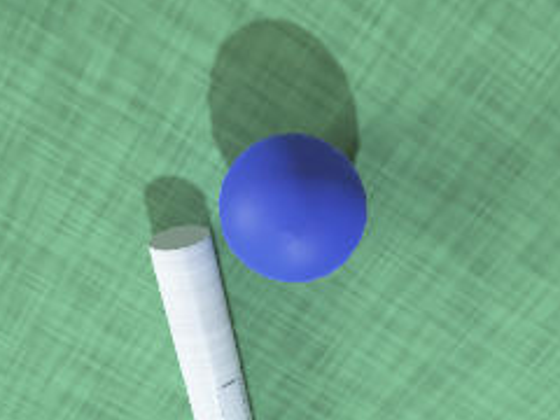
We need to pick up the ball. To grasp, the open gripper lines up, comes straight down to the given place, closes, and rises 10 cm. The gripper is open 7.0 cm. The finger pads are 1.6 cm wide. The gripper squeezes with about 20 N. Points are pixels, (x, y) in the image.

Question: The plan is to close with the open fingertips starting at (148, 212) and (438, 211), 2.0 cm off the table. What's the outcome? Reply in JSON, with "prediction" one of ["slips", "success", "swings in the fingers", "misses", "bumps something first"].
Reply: {"prediction": "success"}
